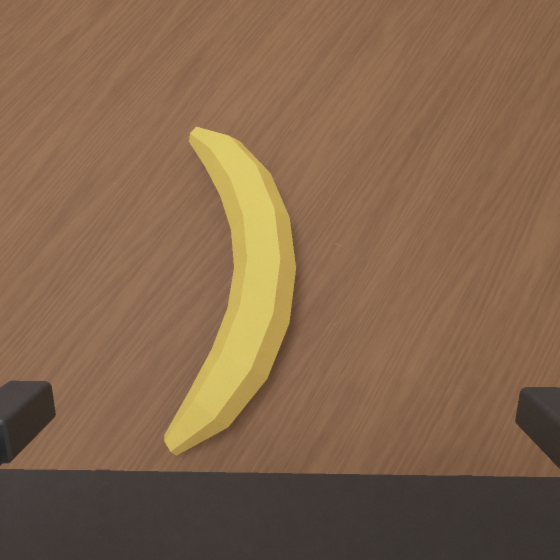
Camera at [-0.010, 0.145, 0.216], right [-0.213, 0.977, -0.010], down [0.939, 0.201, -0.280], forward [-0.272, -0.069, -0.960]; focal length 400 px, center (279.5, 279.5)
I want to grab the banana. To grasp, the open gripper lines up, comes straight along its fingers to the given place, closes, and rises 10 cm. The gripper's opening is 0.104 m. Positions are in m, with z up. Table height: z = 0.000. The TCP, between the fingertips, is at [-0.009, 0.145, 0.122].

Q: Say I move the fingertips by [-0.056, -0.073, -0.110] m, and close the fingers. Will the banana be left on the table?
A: Yes
